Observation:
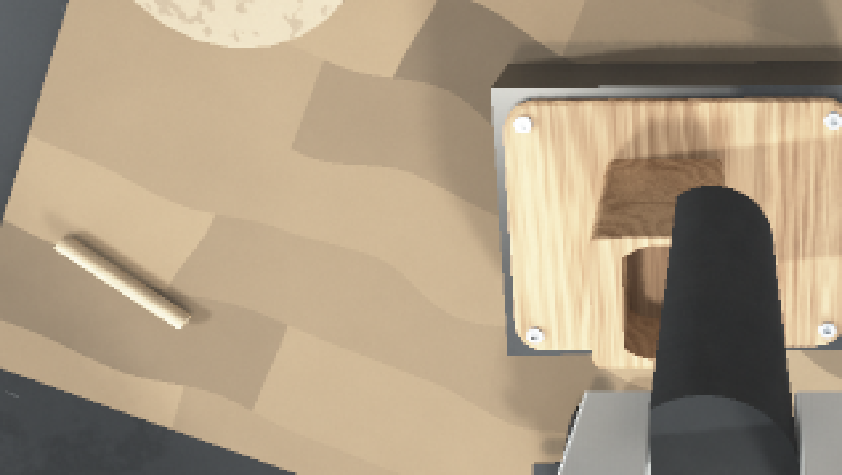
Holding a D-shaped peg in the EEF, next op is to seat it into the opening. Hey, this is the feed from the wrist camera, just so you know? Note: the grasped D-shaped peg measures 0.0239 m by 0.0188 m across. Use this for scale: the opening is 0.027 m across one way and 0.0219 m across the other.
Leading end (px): x=712, y=243
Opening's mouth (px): x=661, y=303
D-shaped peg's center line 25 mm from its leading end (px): x=710, y=297
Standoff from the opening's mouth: 15.4 mm
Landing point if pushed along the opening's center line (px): x=710, y=215
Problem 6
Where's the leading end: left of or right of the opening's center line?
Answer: Right
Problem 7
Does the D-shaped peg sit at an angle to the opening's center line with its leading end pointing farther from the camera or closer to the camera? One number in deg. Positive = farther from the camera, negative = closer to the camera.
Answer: 0
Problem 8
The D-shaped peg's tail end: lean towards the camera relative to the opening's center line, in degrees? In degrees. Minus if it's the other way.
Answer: 0
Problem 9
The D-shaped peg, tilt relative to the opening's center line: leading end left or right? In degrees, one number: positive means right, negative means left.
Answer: +2
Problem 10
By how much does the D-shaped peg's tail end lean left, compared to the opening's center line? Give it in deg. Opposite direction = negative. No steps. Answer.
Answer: +2
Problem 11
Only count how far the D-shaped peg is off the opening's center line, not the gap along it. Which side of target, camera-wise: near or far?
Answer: Near.
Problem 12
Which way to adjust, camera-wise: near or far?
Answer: Far.
